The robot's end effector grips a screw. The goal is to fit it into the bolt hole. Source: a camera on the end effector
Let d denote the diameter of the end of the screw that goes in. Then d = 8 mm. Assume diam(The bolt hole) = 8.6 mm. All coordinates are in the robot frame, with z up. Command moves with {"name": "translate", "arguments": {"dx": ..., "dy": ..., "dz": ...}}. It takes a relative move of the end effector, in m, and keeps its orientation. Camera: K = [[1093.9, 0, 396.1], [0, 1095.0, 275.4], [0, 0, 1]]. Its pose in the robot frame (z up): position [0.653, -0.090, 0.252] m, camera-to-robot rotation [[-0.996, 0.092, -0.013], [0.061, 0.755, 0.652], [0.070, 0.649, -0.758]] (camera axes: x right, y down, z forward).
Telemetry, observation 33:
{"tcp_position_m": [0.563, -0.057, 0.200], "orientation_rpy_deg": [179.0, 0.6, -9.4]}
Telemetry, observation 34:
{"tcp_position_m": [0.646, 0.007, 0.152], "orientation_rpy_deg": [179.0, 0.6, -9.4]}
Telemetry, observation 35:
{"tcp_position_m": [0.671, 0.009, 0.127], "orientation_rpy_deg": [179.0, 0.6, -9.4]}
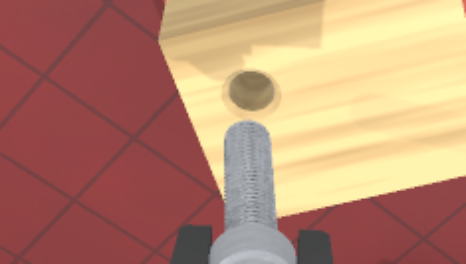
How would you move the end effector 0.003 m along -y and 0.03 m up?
{"name": "translate", "arguments": {"dx": 0.000, "dy": -0.003, "dz": 0.030}}
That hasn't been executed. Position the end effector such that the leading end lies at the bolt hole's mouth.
{"name": "translate", "arguments": {"dx": 0.001, "dy": 0.004, "dz": -0.022}}
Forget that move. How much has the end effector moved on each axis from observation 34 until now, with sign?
[0.025, 0.002, -0.025]
